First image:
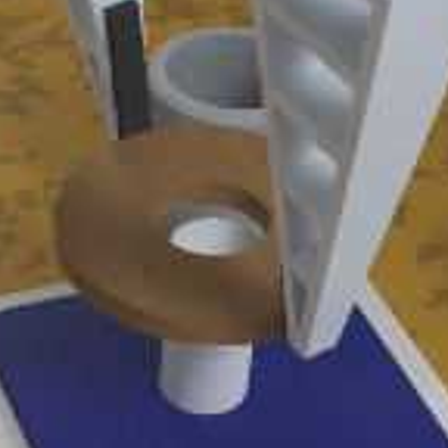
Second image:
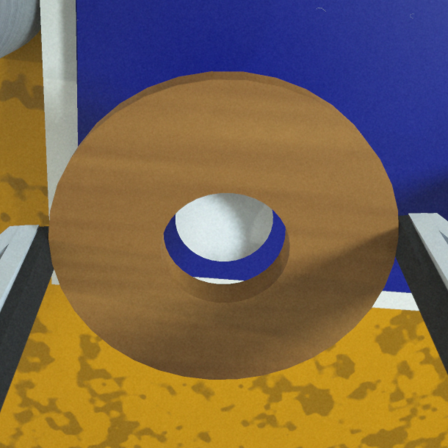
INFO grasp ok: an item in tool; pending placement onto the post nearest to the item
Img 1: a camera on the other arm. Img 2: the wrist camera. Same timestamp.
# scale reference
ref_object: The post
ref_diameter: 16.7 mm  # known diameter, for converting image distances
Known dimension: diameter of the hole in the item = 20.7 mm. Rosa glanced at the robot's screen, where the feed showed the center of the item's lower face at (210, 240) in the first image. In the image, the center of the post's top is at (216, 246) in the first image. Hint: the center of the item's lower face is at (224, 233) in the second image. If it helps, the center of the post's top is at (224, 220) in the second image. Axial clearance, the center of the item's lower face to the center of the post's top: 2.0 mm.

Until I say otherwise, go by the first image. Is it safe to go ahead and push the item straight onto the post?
Yes. It's lined up and straight, so slide it straight on.
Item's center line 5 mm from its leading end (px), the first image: (211, 218)
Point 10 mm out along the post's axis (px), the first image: (220, 202)
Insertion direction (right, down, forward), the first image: [0.03, 0.73, 0.68]
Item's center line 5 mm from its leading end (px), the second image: (225, 250)
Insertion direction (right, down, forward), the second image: [-0.02, -0.41, 0.91]
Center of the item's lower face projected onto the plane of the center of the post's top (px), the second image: (224, 228)
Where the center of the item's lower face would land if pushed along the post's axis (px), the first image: (209, 249)
